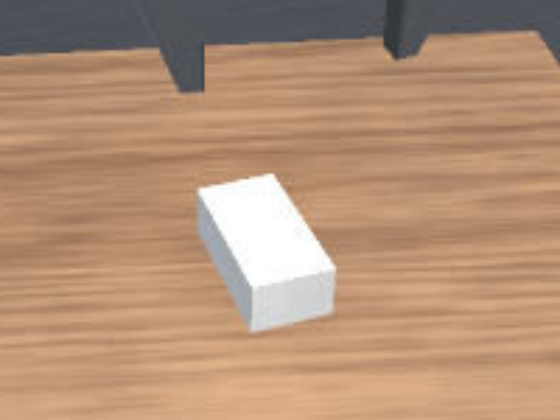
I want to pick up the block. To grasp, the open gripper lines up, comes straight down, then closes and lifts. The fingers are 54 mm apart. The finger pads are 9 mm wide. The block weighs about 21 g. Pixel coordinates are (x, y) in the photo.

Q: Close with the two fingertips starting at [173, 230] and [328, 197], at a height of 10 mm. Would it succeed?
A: Yes
